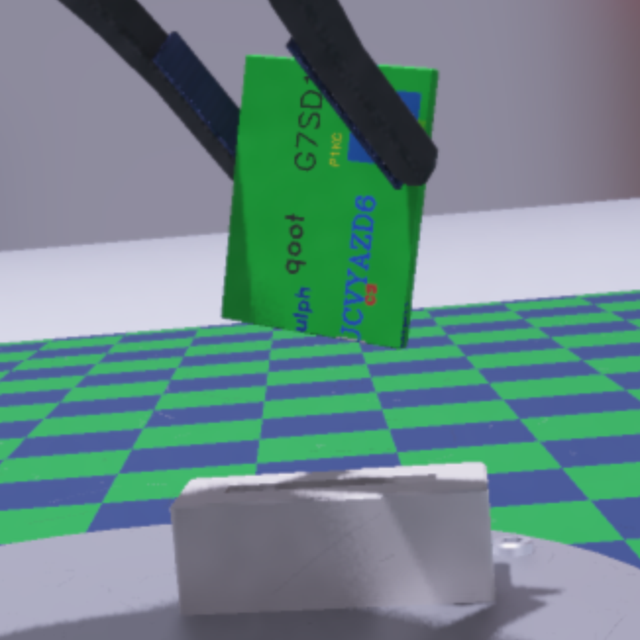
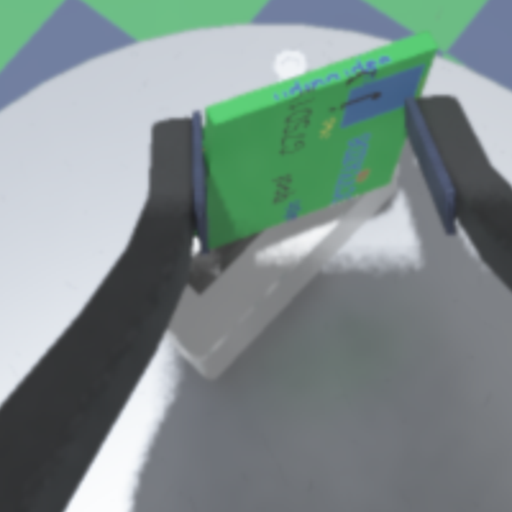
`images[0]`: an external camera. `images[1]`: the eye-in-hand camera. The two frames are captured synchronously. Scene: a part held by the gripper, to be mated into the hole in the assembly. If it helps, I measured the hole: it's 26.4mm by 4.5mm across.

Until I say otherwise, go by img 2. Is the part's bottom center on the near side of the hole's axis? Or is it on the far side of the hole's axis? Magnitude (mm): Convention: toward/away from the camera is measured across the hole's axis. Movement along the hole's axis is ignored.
Near side, 6.4 mm

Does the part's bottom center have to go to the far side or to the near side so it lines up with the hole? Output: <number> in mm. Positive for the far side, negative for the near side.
6.4

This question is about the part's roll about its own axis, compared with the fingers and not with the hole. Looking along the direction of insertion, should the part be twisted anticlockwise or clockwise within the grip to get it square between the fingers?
clockwise

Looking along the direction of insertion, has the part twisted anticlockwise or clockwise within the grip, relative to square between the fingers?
anticlockwise

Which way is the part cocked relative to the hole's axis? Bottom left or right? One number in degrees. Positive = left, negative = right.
9.0

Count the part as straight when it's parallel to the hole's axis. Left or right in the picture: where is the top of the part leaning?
Right

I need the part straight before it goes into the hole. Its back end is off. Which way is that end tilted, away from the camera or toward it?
Away from the camera.

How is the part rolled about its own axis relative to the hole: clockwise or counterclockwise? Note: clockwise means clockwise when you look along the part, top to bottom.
Clockwise

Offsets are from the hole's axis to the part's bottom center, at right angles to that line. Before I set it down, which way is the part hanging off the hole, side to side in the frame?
Right

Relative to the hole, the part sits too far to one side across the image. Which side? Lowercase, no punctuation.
right
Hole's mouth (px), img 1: (330, 483)
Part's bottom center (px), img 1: (311, 333)
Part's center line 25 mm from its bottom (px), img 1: (333, 122)
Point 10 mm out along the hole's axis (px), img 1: (324, 404)
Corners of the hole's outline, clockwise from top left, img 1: (228, 485), (437, 473), (436, 480), (224, 492)
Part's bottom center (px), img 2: (293, 210)
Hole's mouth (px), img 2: (257, 213)
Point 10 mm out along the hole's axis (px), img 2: (251, 190)
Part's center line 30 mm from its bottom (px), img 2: (321, 85)
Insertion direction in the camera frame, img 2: [0.19, 0.46, 0.87]
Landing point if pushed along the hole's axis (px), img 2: (300, 255)
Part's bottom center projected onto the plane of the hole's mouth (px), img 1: (324, 496)
